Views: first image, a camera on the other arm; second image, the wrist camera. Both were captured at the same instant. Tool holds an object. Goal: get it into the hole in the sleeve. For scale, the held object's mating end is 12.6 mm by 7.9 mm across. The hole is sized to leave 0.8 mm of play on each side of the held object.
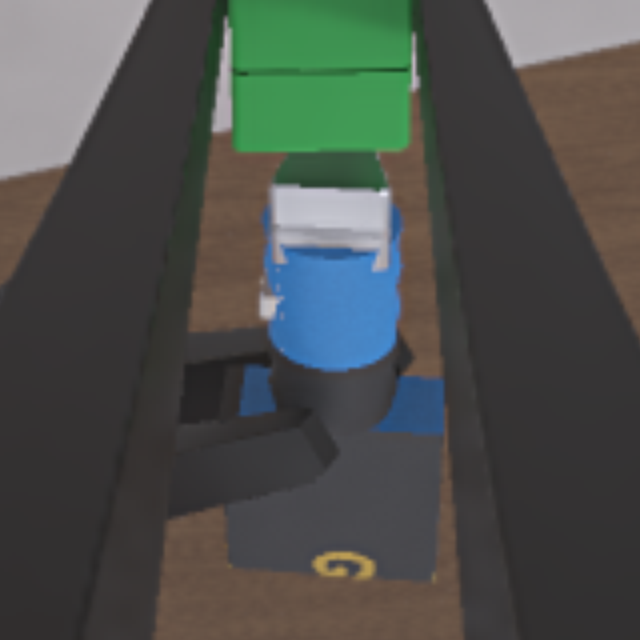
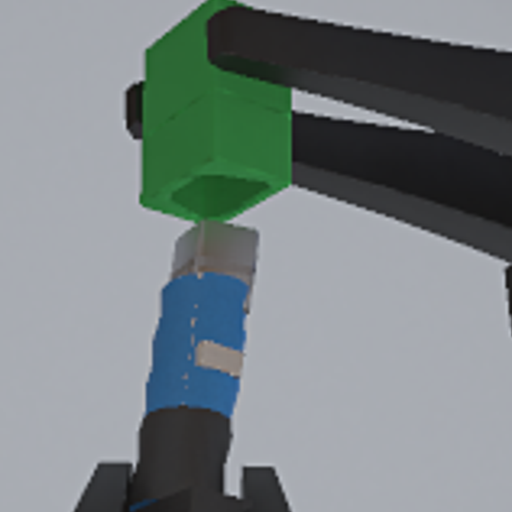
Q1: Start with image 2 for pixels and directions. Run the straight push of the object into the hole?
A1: Not yet. Swing the object's back end 7° right and 4° away from the camera, pivoting on its tip. Roll it 7° clockwise, as seen from its back end. Move the object 1.6 mm towards the camera. Then slide it straight in.
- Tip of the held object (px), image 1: [332, 162]
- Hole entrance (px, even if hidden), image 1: [319, 115]
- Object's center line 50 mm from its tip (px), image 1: [333, 462]
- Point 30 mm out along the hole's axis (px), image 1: [319, 338]
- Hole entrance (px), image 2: [214, 196]
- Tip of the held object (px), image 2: [213, 238]
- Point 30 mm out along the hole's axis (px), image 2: [210, 414]
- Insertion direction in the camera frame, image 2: [0.02, -0.96, 0.26]
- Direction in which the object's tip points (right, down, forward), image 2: [0.14, -0.94, 0.32]
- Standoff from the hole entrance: 5.3 mm
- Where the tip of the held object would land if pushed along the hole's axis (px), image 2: [214, 201]
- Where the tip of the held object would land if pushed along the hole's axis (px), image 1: [332, 120]

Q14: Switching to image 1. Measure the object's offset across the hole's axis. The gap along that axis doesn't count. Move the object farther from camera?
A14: Yes

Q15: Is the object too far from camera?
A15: No

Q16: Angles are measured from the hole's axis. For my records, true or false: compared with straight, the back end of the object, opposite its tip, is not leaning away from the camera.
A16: False
